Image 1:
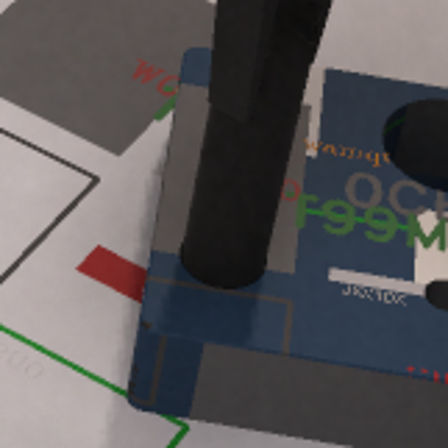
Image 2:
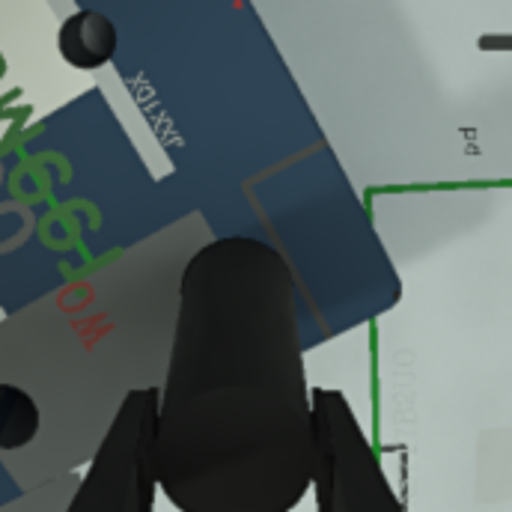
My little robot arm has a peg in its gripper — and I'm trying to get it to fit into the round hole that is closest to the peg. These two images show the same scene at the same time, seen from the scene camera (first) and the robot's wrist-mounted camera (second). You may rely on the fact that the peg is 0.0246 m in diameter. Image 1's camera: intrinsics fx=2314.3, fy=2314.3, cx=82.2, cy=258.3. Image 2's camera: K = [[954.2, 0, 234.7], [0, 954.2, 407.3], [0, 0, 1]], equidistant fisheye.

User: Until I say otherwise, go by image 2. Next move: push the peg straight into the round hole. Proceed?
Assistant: Yes. It's lined up and straight, so guide it straight in.
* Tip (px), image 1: (223, 257)
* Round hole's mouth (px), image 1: (223, 257)
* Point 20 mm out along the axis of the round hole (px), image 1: (233, 208)
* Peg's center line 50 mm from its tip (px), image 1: (250, 130)
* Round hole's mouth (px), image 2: (236, 291)
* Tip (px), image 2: (238, 290)
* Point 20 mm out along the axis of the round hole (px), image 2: (236, 322)
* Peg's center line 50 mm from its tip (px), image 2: (236, 380)
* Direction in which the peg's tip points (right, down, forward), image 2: [0.01, -0.43, 0.90]
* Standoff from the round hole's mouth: 0 mm
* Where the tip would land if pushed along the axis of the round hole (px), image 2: (238, 290)
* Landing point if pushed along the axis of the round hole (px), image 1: (223, 258)
